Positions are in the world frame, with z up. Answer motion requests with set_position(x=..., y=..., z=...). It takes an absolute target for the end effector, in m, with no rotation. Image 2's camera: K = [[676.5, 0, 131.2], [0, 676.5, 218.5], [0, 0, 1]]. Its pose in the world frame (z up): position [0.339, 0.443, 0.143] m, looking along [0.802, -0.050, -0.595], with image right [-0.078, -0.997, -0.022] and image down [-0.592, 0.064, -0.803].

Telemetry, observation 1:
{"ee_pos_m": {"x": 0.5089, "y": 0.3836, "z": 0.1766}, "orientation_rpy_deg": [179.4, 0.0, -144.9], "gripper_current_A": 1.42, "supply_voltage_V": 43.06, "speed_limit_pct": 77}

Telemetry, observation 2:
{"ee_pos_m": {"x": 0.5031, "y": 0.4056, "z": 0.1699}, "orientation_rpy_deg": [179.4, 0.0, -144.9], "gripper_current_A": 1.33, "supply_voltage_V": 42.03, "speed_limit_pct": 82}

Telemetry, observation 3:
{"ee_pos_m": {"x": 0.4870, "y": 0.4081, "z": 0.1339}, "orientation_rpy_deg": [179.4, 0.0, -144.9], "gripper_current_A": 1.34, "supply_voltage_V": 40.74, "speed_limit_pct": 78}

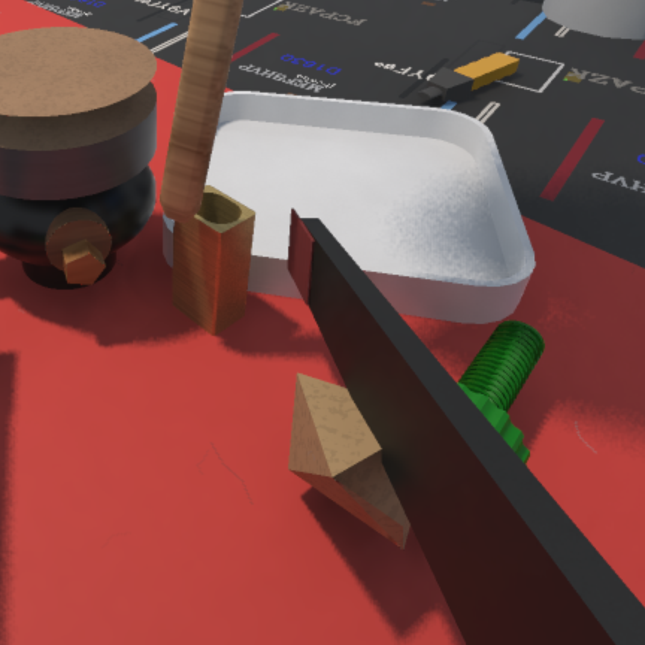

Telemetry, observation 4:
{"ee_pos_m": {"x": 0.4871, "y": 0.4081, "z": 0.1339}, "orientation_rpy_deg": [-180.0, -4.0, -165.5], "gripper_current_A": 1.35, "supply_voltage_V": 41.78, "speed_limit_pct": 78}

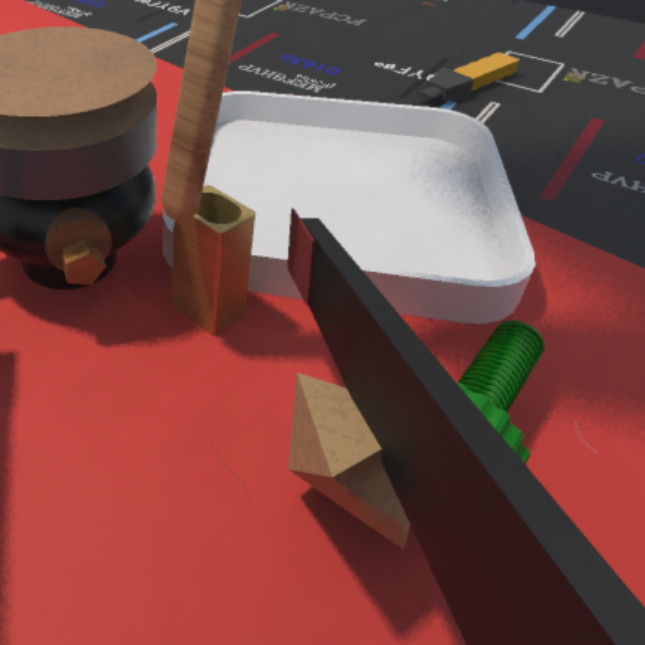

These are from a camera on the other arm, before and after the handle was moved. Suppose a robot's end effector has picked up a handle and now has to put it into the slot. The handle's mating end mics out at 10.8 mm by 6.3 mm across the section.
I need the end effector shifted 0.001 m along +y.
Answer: set_position(x=0.4871, y=0.4091, z=0.1339)
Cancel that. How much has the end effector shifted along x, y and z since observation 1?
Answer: {"x": -0.0218, "y": 0.0245, "z": -0.0427}
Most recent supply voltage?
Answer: 41.78 V
